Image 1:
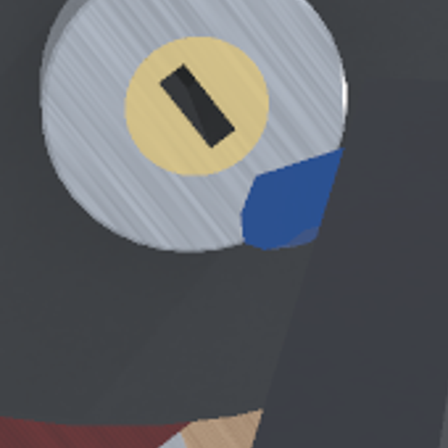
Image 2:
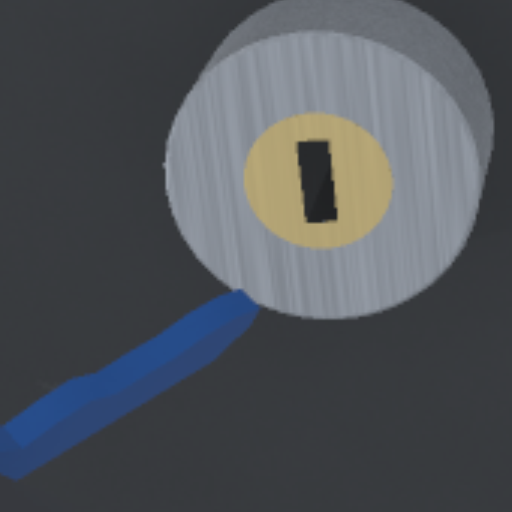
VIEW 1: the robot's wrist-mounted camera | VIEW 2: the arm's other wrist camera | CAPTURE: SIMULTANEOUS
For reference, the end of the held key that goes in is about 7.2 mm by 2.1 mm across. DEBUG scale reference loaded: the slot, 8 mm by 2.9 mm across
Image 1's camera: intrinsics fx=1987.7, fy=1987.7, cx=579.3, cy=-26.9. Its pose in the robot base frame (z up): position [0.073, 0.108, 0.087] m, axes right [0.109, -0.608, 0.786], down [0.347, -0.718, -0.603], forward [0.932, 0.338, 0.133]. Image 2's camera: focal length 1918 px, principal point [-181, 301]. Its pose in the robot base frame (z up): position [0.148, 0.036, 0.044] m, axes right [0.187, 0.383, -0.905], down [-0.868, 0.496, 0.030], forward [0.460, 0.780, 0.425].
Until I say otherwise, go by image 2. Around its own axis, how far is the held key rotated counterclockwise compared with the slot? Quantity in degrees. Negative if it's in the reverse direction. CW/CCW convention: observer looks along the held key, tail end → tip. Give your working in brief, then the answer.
Across its tip, its midline runs from [235, 297] to [255, 316]
Matched to the slot, that would run from [235, 303] to [256, 309]
So it's rolled about 36° clockwise
Final answer: -36

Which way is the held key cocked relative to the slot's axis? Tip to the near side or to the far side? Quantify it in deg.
18 deg to the near side

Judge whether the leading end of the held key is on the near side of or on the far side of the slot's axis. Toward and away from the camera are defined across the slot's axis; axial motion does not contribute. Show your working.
Image 2: tip at [245, 306], slot at [317, 181]
Image 1: tip at [254, 227], slot at [197, 106]
Let g be the gap along the axis, d the offset away from image 2's camera, and s the offset to the right in image 2
s ≈ -1.2 mm
In image 2 it looks 10.6 mm out along the axis: 0.4 g + 0.92 d + 0.01 s = 10.6
In image 1 it looks 10.3 mm out along the axis: 0.21 g - 0.96 d - 0.2 s = 10.3
Solving: g = 33.7 mm, d = -3.1 mm
Final answer: Near side

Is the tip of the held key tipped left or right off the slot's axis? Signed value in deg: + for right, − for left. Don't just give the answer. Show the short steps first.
Tip at [245, 306]
20 mm back along its center line: [51, 422]
If it were straight, that would be at [188, 434]
The difference has a component of 132.9 px left
At about 14.75 px/mm, that's 132.9 / 14.75 = 9.0 mm
Its tail end leans asin(9.0 / 20) = 27° that way, so its tip points right
Final answer: 27
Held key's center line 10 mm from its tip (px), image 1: [321, 208]
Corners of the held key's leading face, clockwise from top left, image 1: [240, 214], [264, 212], [268, 240], [243, 242]
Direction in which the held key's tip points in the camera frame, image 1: [-0.62, 0.24, 0.75]
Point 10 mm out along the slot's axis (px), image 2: [298, 224]
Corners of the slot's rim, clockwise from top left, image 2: [296, 141], [328, 139], [338, 221], [305, 222]
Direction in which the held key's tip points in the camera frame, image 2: [0.79, -0.41, 0.46]
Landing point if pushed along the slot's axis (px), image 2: [317, 147]
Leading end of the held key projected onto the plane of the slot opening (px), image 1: [216, 136]

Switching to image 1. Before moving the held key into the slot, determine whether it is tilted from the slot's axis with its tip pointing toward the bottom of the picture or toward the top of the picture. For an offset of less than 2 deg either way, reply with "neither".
Down

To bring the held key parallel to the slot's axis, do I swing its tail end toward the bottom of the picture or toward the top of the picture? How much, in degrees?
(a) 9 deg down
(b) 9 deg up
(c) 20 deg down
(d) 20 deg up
c
